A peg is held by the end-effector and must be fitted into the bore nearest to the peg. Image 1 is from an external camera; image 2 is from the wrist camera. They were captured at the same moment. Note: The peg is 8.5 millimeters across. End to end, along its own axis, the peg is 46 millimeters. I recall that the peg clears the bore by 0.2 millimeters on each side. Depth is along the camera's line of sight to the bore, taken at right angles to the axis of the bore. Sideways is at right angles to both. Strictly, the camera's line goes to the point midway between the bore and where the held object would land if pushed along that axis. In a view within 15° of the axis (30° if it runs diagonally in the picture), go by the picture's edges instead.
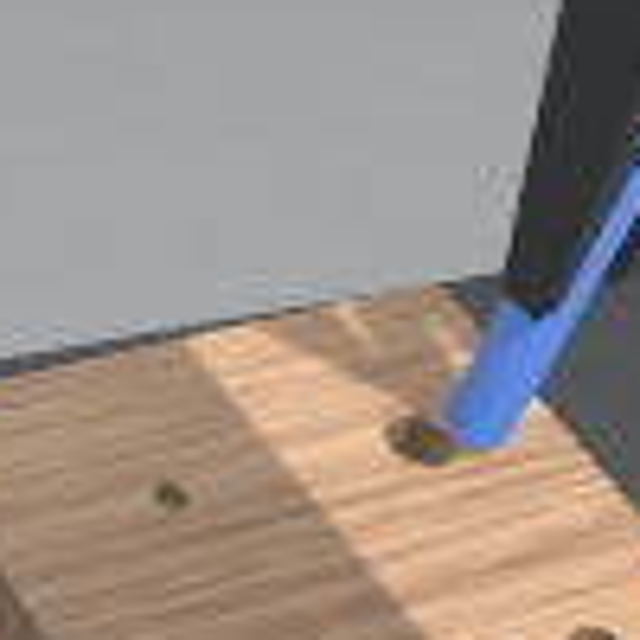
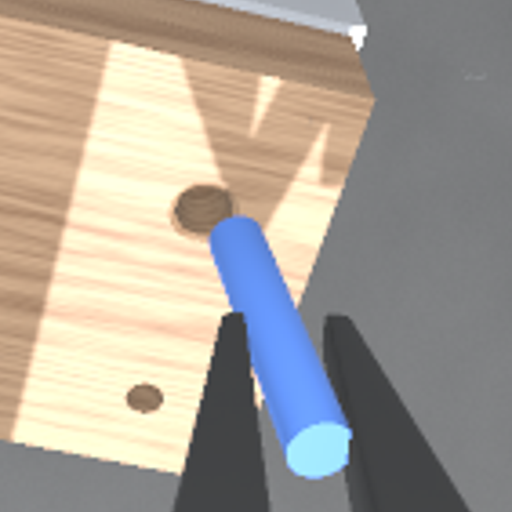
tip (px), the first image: x=474, y=427
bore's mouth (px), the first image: x=422, y=436
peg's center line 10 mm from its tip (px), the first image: x=509, y=364
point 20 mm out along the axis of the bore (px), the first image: x=474, y=316
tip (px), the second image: x=236, y=240
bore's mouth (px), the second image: x=204, y=212
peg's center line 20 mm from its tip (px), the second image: x=267, y=319
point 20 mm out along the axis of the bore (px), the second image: x=210, y=289
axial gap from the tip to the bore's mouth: 2 mm
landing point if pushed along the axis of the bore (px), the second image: x=235, y=232
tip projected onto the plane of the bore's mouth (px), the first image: x=468, y=439
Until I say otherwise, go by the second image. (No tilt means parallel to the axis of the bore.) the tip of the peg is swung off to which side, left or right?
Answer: left
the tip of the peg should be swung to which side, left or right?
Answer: right
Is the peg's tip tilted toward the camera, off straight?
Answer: Yes.
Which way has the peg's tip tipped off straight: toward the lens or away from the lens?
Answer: Toward the lens, by 2°.
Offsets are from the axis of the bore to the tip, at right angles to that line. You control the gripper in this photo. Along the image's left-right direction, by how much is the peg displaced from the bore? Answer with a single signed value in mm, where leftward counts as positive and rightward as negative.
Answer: -4 mm
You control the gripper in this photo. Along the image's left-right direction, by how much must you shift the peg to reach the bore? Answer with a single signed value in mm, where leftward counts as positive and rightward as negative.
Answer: +4 mm
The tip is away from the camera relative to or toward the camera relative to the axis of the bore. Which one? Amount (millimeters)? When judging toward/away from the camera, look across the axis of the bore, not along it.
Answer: 4 mm away
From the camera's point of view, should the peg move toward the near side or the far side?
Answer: Toward the near side.
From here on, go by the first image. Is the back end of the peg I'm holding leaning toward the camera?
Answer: No.
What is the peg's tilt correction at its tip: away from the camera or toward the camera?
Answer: The tip needs 8° away from the camera.
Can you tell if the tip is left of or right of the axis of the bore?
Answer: right
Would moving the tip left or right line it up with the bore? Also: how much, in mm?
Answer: 5 mm left
